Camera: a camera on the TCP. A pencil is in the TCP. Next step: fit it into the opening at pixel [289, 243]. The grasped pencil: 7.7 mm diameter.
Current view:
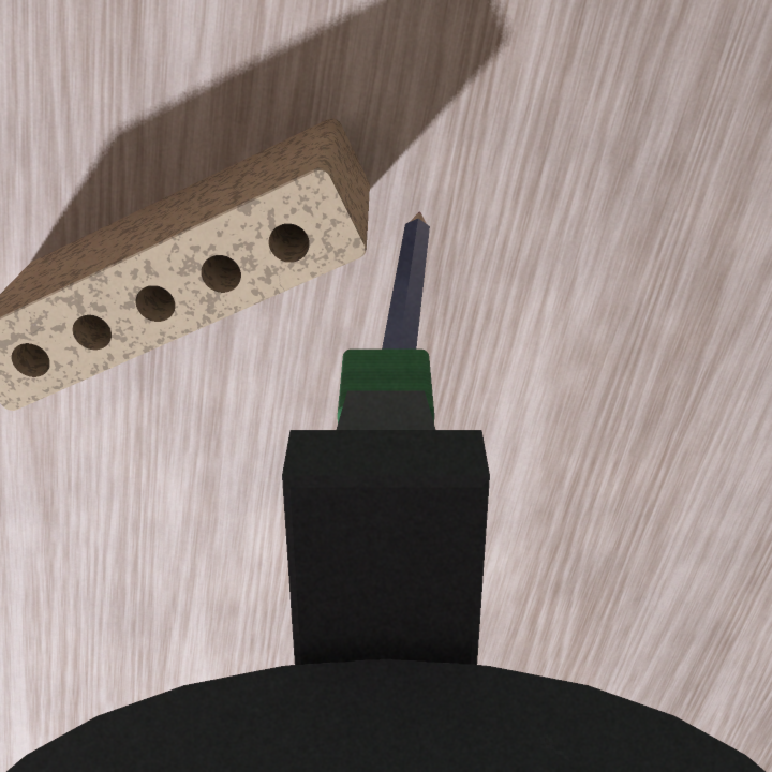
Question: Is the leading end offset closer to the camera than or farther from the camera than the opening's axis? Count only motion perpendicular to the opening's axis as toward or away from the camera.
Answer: Closer
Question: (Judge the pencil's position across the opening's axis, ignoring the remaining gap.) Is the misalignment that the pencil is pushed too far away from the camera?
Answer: No
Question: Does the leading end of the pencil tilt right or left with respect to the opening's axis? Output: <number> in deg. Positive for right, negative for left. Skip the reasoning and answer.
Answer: 4
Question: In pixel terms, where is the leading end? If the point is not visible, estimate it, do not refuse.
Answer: (419, 213)
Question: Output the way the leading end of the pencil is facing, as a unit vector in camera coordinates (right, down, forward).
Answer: [0.08, -0.47, 0.88]
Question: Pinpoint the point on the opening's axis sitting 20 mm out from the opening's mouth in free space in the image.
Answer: (282, 268)
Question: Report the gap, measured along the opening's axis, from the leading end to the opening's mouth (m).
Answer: 0.0020 m
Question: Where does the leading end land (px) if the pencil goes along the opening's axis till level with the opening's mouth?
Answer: (419, 210)
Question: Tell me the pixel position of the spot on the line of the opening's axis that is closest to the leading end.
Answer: (288, 245)
